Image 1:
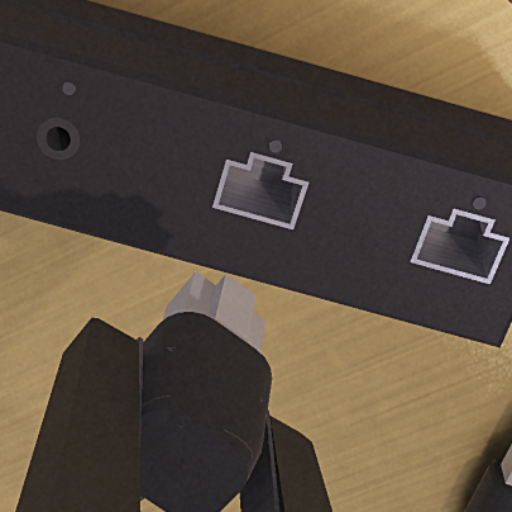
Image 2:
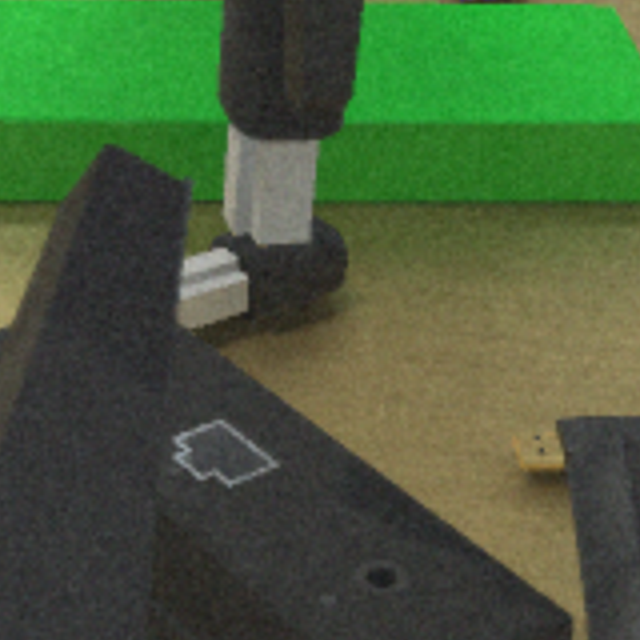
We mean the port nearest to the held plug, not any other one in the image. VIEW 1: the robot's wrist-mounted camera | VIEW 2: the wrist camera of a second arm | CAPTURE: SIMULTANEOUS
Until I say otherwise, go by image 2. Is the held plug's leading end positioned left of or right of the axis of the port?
right
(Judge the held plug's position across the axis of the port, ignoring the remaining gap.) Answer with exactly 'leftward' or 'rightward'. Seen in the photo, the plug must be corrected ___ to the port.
leftward
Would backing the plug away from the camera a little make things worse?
No
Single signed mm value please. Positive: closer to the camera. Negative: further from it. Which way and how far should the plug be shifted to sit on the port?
-0.6
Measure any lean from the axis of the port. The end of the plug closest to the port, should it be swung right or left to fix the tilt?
It should be swung right.
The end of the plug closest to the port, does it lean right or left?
It leans left.
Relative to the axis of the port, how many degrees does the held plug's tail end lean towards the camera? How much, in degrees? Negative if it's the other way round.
+1
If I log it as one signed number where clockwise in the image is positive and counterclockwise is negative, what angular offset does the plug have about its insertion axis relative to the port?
21°
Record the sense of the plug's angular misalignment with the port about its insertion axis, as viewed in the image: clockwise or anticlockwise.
clockwise
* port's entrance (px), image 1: (260, 194)
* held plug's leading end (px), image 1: (216, 312)
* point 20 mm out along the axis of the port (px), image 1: (255, 247)
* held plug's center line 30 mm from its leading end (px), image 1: (186, 438)
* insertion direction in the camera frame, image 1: [0.10, -0.49, 0.87]
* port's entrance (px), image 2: (225, 452)
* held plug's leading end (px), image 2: (270, 222)
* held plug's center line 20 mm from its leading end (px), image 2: (282, 76)
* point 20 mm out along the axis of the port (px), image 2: (227, 324)
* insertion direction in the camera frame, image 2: [-0.05, 0.87, 0.49]
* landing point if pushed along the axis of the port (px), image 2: (263, 455)
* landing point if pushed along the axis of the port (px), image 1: (232, 209)
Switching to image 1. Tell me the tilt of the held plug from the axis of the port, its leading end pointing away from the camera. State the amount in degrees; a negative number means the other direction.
-1
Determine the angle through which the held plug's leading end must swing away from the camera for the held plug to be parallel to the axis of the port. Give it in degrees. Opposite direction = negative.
+1
